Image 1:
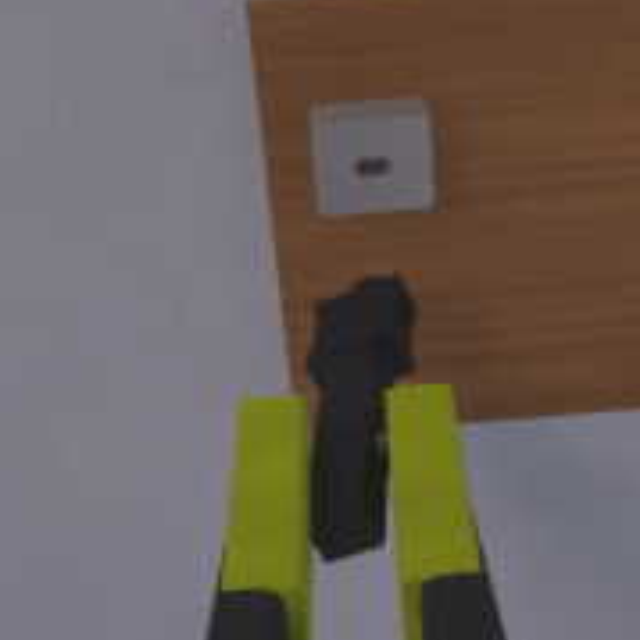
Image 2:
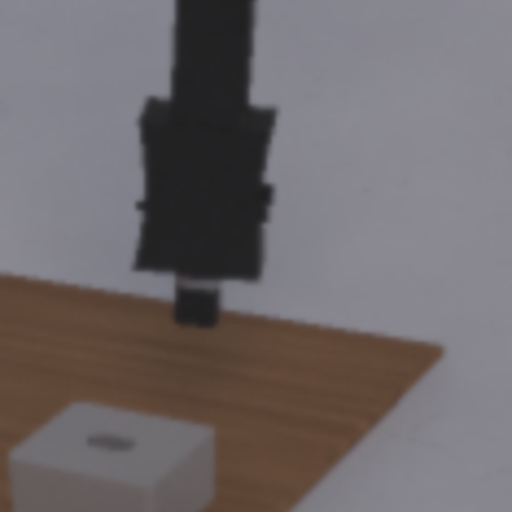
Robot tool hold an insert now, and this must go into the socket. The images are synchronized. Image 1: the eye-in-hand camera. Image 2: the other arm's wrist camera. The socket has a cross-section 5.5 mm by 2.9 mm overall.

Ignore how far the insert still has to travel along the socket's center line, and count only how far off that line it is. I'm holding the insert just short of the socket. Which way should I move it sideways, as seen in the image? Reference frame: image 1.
Right.
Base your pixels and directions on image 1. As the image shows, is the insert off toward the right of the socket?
No
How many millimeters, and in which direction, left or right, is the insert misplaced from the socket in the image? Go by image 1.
2.8 mm, left
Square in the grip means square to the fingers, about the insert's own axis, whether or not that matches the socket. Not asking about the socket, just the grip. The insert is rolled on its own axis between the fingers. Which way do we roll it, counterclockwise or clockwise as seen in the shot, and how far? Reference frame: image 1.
Clockwise, 21°
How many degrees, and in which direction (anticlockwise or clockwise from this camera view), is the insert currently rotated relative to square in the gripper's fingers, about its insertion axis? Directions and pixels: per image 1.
21°, anticlockwise
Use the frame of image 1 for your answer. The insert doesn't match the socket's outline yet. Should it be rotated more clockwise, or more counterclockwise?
It should be rotated more clockwise.
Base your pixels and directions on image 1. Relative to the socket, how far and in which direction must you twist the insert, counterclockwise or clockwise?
Twist it 21° clockwise.
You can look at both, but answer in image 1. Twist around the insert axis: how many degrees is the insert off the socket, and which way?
21°, counterclockwise
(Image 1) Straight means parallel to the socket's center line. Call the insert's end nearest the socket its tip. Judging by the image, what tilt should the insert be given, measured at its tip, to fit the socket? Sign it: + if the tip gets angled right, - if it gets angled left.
-6°
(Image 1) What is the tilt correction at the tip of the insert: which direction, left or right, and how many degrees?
Left, 6°
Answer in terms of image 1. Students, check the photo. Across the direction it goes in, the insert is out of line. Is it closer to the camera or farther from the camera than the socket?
Farther
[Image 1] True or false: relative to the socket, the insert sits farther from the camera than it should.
True
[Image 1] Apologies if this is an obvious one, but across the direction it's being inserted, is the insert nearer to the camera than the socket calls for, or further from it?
further
